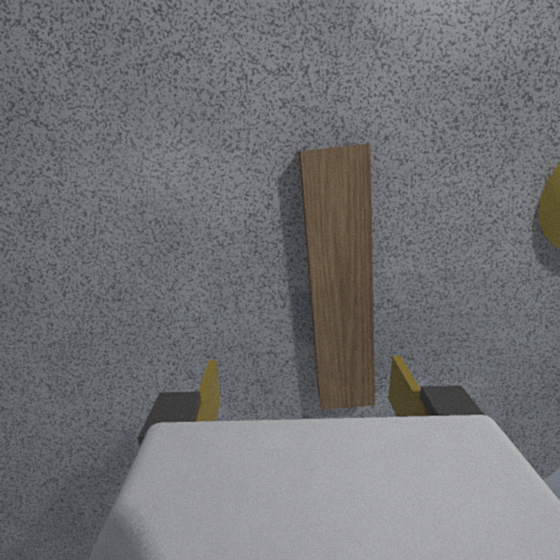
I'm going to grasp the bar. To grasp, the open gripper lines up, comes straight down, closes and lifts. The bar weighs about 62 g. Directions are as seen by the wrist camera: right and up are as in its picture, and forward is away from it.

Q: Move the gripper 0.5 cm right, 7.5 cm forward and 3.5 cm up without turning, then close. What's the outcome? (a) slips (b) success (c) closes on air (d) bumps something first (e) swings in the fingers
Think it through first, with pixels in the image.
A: Open fingertips: (246, 290) and (359, 287)
Their height above the table: 0.4 cm
Way in: a finger hits the bar at (368, 310).
Answer: d

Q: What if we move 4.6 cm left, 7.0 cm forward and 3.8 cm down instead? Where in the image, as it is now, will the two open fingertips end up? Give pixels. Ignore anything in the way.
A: (162, 410) and (278, 407)

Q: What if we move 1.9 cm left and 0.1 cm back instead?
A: (172, 380) and (344, 377)

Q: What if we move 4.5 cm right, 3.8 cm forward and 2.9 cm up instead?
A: (317, 304) and (453, 301)

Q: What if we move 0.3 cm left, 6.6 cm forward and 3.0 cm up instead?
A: (233, 298) and (351, 295)
